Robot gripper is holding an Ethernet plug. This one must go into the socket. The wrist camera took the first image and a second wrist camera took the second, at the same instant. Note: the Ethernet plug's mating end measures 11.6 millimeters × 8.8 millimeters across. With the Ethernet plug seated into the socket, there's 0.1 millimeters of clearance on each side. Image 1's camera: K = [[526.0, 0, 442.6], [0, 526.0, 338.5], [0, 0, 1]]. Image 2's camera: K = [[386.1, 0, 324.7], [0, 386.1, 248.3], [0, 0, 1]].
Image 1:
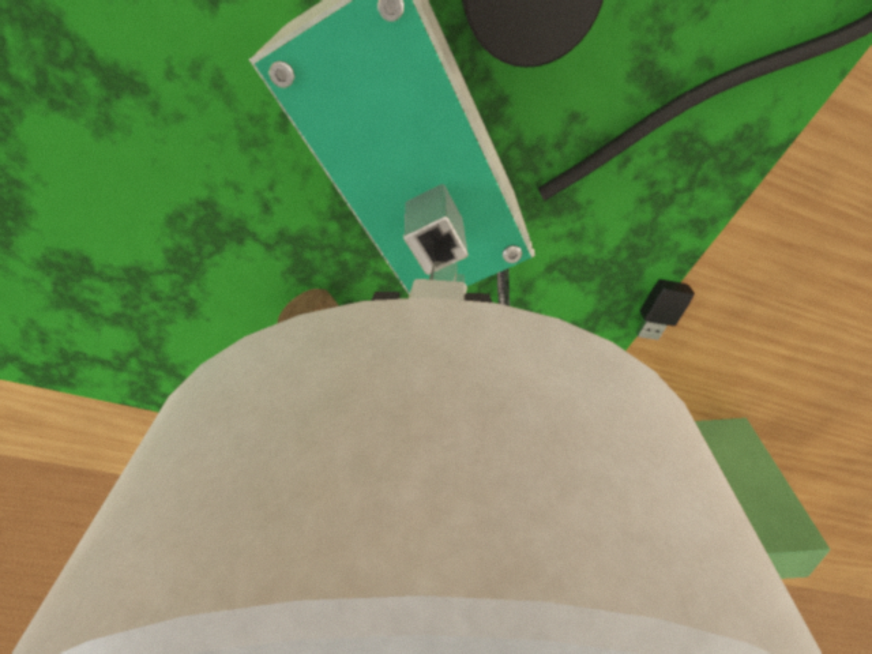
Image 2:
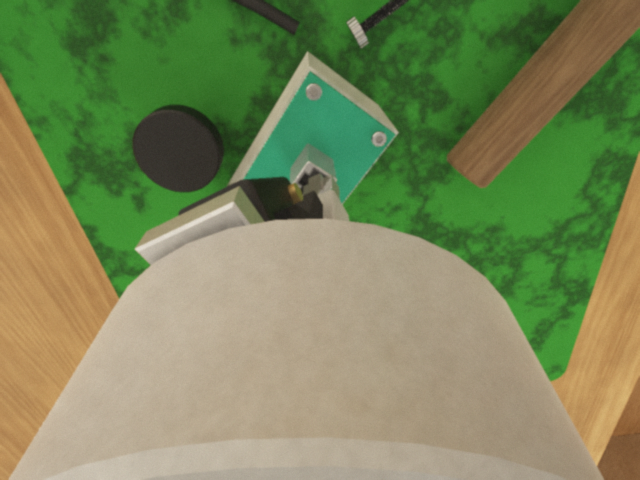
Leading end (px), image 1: [445, 280]
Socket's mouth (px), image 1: [436, 247]
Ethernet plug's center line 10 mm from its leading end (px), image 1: [441, 297]
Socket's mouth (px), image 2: [312, 185]
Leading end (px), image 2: [321, 186]
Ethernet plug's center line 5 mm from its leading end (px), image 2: [321, 194]
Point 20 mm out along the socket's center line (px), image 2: [314, 207]
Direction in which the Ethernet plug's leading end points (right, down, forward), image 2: [-0.01, -0.68, 0.73]
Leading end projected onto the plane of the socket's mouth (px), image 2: [320, 175]
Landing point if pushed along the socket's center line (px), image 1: [443, 260]
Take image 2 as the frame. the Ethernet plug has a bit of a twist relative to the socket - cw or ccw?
cw
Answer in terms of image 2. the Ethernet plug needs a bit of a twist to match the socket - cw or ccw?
ccw
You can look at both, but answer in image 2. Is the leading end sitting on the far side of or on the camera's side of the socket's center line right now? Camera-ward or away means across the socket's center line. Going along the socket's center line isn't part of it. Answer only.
Camera's side
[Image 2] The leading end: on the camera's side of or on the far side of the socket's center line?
Camera's side
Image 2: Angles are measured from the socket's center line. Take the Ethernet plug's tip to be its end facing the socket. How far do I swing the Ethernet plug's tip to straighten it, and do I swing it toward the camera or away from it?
10.2°, away from the camera
